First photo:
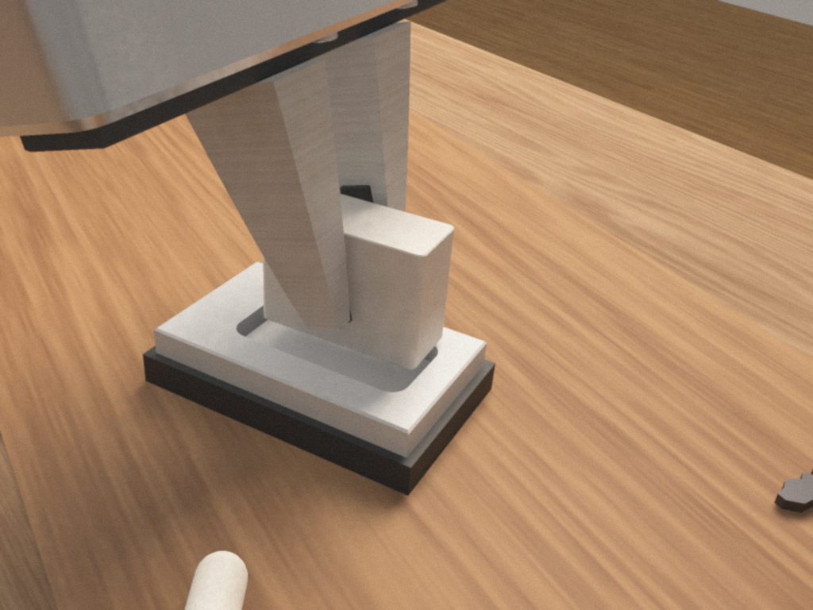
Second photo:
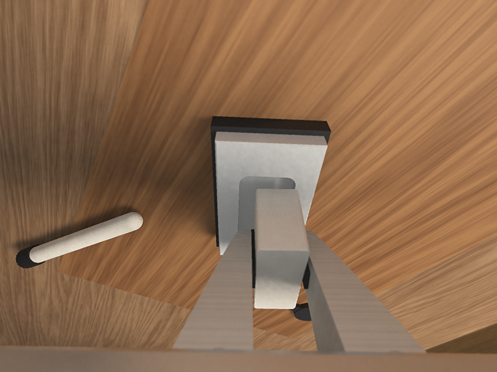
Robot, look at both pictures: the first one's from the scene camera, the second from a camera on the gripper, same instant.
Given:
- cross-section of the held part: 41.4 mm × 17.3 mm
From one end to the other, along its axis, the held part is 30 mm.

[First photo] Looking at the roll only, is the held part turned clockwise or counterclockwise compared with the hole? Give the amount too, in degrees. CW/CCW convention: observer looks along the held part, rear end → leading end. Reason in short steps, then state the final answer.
Across its leading end, its midline runs from (281, 302) to (429, 352)
Matched to the hole, that would run from (282, 301) to (427, 354)
So it's rolled about 2° counterclockwise
Answer: counterclockwise, 2°
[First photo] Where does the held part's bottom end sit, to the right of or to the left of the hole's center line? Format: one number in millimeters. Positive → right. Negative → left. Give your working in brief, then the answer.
Leading end at (352, 326), hole at (336, 339)
Gap along the axis ≈ 1.7 mm
Pushed straight in, it lands at (352, 332)
Its miss has a component of 15.4 px right
Scale that way ≈ 4.12 px/mm
Offset = 15.4 / 4.12 = 3.7 mm
Answer: 3.7
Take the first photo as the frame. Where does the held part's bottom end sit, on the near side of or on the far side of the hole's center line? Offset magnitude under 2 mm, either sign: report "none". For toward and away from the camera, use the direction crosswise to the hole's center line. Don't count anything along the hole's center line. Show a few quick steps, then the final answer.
The first photo: leading end at (352, 326), hole at (336, 339)
The second photo: leading end at (273, 222), hole at (263, 217)
Let g be the gap along the axis, d the offset away from the first photo's camera, and s the offset to the right in the first photo
s ≈ 3.8 mm
In the first photo it looks 3.1 mm out along the axis: 0.83 g + 0.56 d - 0.01 s = 3.1
In the second photo it looks 4.3 mm across the axis (right is positive): 0.91 d + 0.41 s = 4.3
Solving: g = 1.7 mm, d = 3.0 mm
Answer: far side
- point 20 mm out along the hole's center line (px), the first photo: (339, 267)
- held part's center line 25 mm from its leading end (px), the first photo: (356, 235)
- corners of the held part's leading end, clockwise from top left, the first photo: (261, 318), (299, 287), (444, 335), (413, 371)
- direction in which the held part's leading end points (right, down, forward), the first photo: [-0.07, 0.85, 0.53]
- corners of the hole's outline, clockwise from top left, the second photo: (239, 175), (297, 178), (282, 249), (237, 247)
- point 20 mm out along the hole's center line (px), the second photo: (265, 254)
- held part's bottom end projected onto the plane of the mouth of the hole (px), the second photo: (273, 219)
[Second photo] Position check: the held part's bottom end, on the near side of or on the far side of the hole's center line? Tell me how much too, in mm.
far side, 2.3 mm
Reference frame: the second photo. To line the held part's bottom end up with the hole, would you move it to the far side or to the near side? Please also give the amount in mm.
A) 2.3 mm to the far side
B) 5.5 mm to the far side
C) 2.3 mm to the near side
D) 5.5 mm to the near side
C
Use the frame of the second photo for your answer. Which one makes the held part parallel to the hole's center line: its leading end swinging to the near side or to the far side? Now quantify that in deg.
0°
